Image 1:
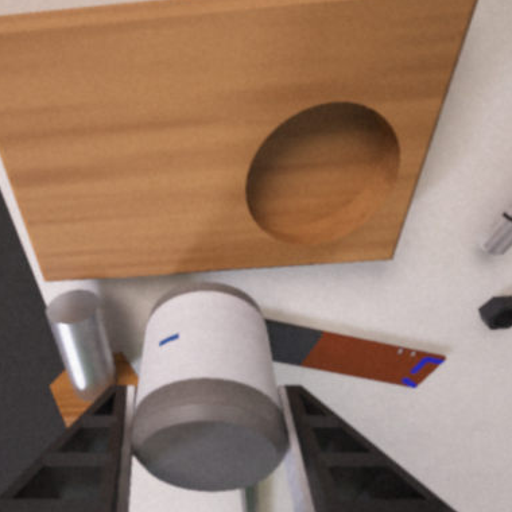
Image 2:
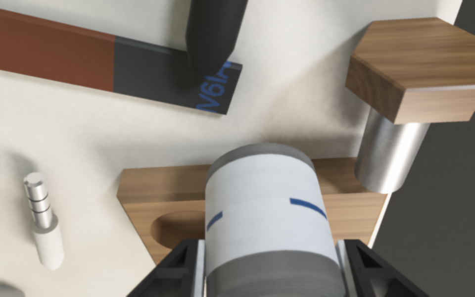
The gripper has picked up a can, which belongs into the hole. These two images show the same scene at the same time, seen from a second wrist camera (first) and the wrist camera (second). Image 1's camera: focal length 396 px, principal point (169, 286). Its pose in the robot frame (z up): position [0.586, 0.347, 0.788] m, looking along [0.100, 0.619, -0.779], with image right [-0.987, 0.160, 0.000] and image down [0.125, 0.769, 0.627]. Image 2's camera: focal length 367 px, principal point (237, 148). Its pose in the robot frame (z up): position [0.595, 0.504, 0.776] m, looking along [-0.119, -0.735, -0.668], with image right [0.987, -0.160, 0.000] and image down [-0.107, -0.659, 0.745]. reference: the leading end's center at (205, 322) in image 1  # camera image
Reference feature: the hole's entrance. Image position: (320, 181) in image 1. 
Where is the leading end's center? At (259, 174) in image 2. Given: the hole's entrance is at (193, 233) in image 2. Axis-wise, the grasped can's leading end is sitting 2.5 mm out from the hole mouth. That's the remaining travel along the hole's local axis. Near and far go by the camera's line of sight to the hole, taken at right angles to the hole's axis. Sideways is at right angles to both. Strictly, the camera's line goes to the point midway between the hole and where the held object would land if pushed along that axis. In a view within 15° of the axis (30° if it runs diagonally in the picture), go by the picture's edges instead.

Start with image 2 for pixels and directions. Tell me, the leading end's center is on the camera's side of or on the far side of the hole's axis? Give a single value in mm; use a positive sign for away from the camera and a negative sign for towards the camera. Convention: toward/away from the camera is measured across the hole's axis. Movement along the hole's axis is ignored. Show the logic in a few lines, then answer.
Image 2: leading end at (259, 174), hole at (193, 233)
Image 1: leading end at (205, 322), hole at (320, 181)
Let g be the gap along the axis, d the offset away from image 2's camera, and s the offset to the right in image 2
s ≈ 20.4 mm
In image 2 it looks -17.5 mm out along the axis: 0.88 g + 0.48 d - 0.04 s = -17.5
In image 1 it looks 12.9 mm out along the axis: 0.51 g - 0.61 d - 0.61 s = 12.9
Solving: g = 2.5 mm, d = -39.4 mm
Answer: -39.4
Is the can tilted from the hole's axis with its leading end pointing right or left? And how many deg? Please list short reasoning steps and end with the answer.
Leading end at (259, 174)
30 mm back along its center line: (272, 278)
If it were straight, that would be at (264, 278)
The difference has a component of 7.9 px right
At about 4.36 px/mm, that's 7.9 / 4.36 = 1.8 mm
Its tail end leans asin(1.8 / 30) = 3° that way, so its leading end points left
Answer: left, 3°
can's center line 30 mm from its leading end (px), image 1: (207, 422)
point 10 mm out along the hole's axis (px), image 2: (191, 259)
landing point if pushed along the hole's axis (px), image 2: (259, 167)
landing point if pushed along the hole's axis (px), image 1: (204, 315)
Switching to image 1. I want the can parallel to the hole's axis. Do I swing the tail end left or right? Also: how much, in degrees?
right, 3°
